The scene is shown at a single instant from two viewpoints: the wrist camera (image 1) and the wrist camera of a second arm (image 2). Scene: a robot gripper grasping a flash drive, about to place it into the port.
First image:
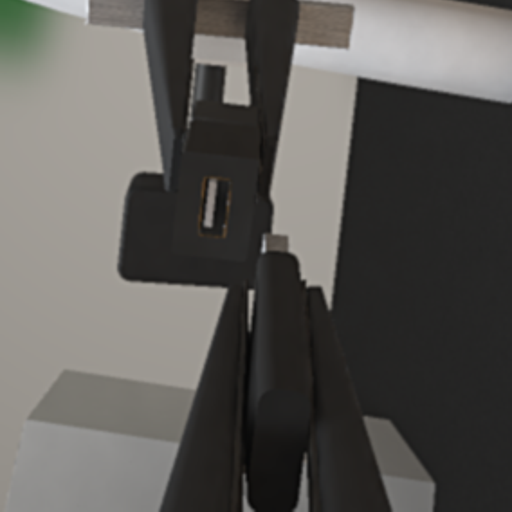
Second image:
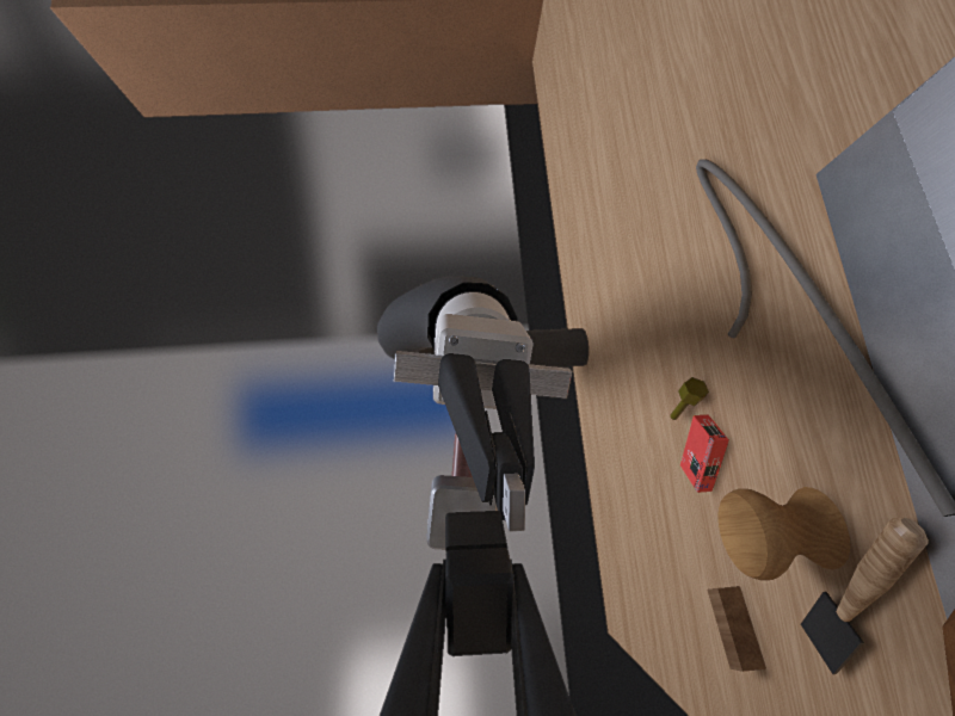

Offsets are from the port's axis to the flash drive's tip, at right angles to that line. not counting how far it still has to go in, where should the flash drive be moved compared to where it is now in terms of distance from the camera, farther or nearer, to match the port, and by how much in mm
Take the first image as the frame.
nearer, 8.8 mm
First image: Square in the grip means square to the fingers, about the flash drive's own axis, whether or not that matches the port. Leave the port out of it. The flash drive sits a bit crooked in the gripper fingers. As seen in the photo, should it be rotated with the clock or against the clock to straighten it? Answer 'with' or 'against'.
against
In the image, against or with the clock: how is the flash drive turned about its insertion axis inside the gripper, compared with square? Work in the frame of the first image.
with the clock
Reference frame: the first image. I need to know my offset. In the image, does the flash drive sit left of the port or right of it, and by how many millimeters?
Right of it, 11.6 mm
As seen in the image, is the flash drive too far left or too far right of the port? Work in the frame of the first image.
Too far right
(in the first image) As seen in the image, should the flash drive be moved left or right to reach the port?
Left
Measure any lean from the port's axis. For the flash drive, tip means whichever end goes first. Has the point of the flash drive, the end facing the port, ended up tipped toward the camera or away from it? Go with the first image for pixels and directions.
Away from it
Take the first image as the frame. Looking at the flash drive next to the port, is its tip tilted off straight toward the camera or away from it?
Its tip is tilted off away from the camera.
